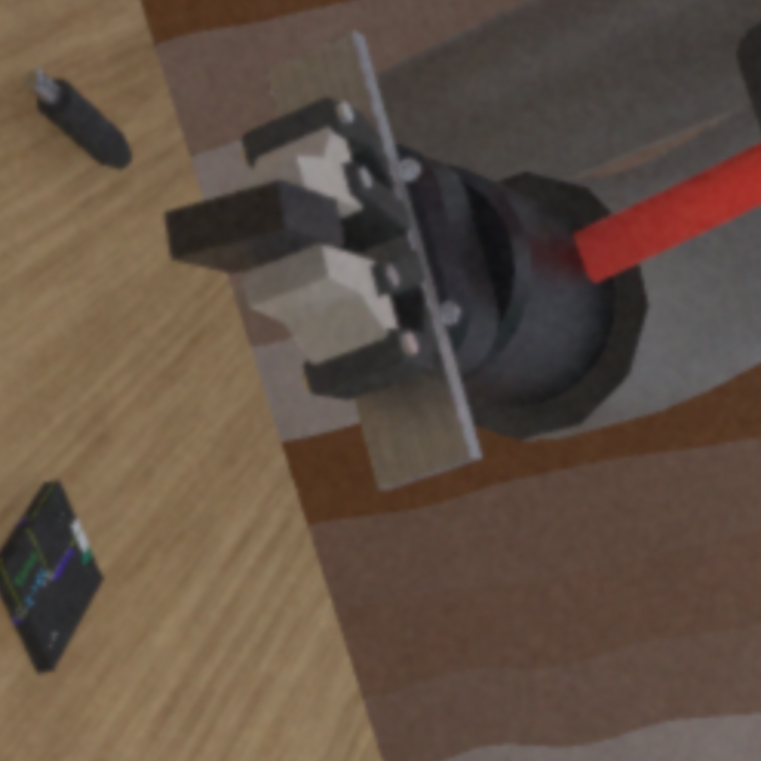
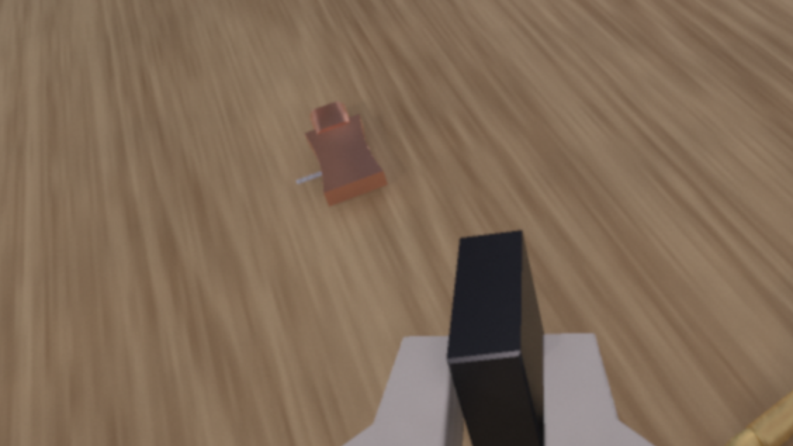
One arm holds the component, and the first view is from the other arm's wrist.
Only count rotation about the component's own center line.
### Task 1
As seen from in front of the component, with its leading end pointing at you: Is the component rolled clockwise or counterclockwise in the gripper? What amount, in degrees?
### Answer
7.5° clockwise
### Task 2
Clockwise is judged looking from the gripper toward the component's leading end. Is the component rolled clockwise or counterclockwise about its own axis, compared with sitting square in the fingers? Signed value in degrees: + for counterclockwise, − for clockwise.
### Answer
7.5
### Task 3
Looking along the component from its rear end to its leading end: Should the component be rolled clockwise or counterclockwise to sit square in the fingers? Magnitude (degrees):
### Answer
7.5° clockwise
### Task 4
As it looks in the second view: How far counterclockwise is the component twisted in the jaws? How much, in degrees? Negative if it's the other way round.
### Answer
7.5
